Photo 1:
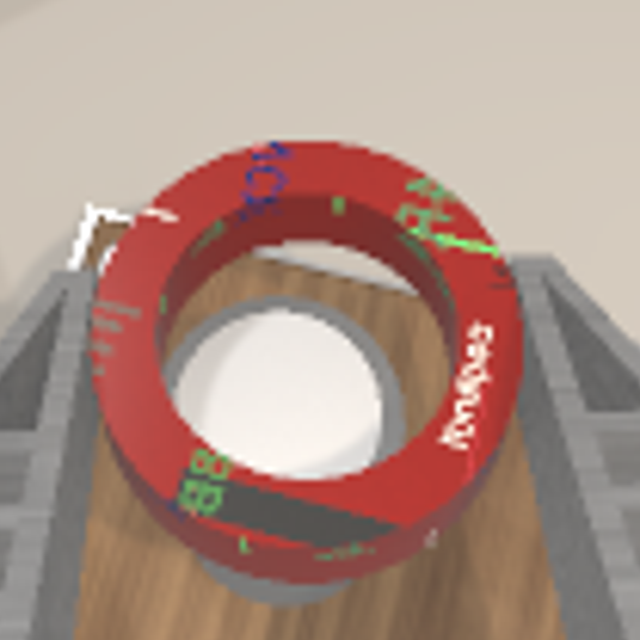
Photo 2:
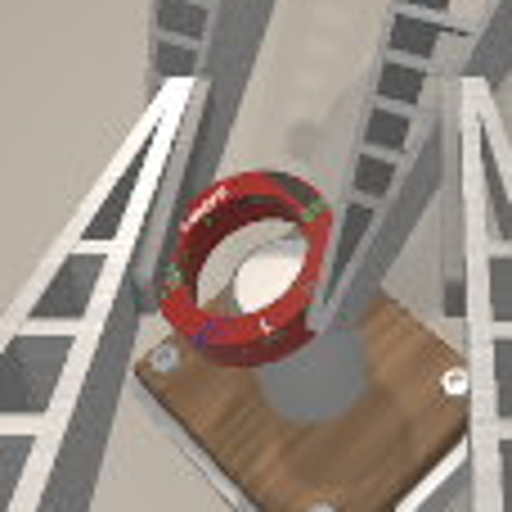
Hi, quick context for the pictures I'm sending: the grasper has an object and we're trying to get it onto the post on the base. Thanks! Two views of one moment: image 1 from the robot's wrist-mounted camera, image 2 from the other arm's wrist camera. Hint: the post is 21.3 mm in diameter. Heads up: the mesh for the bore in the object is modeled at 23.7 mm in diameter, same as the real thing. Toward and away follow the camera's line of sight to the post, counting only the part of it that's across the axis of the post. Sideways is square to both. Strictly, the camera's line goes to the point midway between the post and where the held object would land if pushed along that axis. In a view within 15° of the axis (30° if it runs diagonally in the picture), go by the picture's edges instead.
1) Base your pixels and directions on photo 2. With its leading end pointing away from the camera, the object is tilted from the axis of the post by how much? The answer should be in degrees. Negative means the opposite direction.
+3

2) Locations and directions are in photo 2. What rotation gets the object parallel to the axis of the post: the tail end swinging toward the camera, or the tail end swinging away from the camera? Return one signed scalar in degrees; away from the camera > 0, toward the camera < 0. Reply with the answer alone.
+3

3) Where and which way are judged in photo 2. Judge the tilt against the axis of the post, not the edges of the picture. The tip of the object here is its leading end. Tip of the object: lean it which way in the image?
Left

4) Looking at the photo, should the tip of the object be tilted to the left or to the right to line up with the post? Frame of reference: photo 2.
To the left.

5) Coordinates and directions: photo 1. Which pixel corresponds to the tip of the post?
(276, 413)

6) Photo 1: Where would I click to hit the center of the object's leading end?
(305, 373)

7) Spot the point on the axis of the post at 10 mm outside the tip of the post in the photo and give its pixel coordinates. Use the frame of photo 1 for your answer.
(273, 381)

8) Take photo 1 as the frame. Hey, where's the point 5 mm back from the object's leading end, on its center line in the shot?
(306, 348)

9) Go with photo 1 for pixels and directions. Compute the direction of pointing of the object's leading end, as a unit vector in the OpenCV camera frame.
[-0.01, 0.60, 0.80]

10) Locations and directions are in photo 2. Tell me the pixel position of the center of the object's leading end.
(259, 278)

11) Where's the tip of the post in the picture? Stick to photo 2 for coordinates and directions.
(281, 278)

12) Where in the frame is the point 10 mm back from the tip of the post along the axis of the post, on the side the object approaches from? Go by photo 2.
(268, 245)

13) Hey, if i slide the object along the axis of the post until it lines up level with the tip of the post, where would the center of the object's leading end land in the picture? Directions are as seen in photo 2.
(261, 285)

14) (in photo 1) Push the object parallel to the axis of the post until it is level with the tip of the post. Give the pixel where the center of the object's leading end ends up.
(306, 380)
